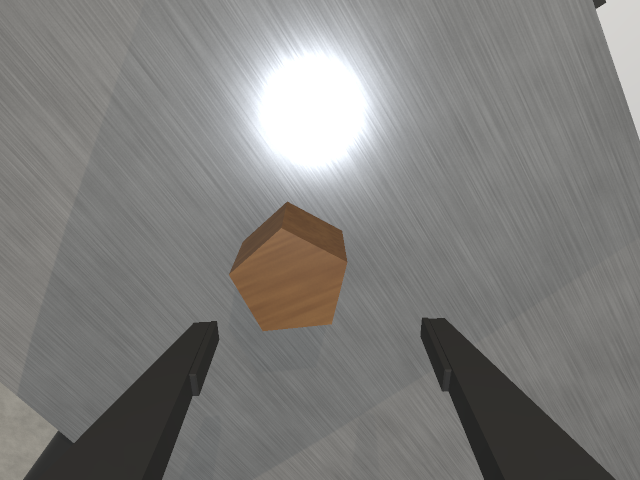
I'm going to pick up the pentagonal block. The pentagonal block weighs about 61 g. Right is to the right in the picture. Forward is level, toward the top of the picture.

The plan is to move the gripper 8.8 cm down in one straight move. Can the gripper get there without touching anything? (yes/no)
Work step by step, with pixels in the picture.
Path of the gripper's tip: [319, 328] to [318, 243]
Height above the table: 8.9 cm to 0.1 cm
After 4.6 cm, a finger hits the pentagonal block at [237, 284].
Answer: no

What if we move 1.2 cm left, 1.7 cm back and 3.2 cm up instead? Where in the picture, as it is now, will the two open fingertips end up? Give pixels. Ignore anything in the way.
[167, 424] and [403, 420]

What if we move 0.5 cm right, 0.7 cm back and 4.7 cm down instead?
[249, 289] and [407, 286]
